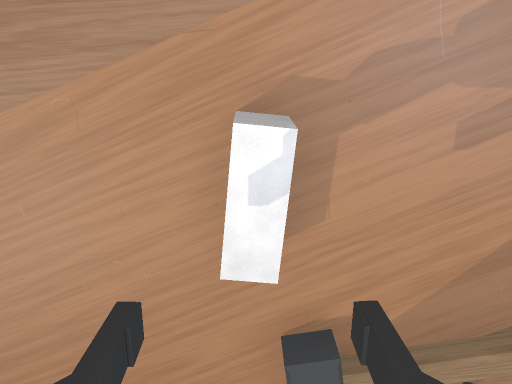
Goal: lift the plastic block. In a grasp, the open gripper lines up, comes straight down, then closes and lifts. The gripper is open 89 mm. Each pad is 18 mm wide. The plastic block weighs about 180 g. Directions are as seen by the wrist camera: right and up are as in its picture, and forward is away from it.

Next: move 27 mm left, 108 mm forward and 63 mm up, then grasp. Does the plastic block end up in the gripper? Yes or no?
No
